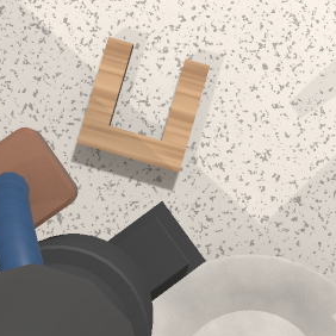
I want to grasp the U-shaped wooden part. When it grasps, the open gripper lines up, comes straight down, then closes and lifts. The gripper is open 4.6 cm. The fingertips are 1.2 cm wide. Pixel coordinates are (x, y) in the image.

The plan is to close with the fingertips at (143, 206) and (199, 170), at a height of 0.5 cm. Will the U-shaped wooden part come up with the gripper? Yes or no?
No
